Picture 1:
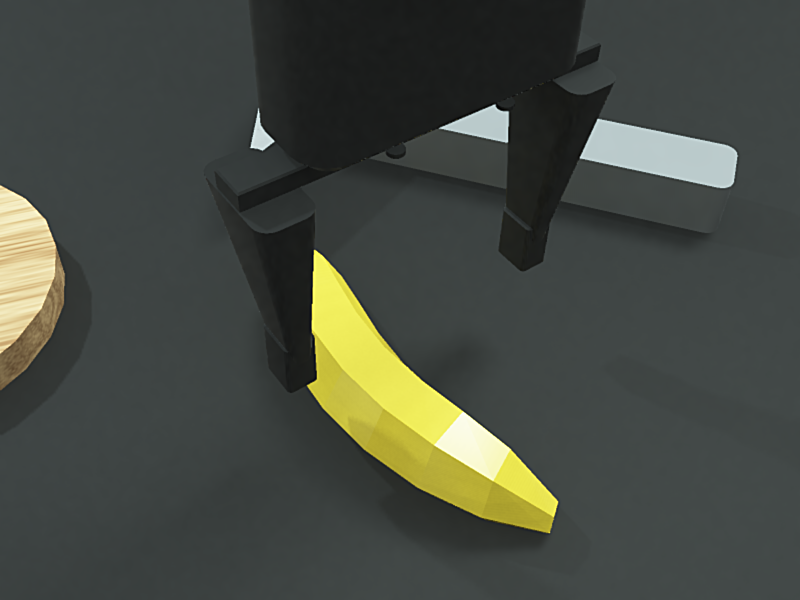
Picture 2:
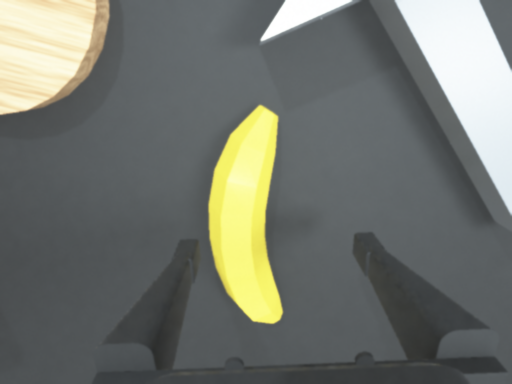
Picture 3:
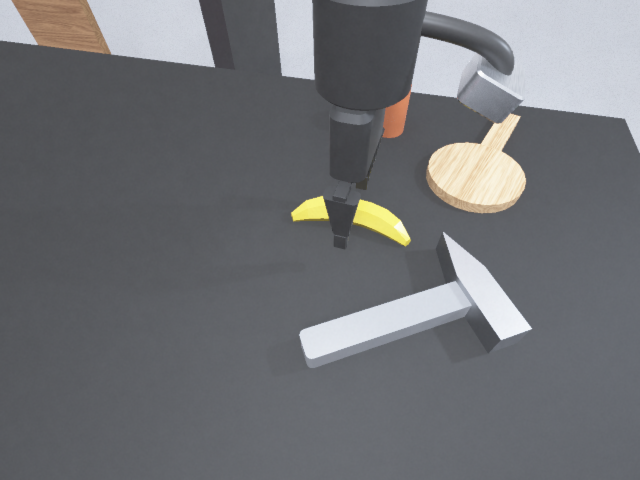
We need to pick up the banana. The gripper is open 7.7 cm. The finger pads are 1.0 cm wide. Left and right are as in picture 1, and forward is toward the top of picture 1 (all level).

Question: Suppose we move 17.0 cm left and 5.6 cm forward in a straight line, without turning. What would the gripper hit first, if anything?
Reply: Nothing
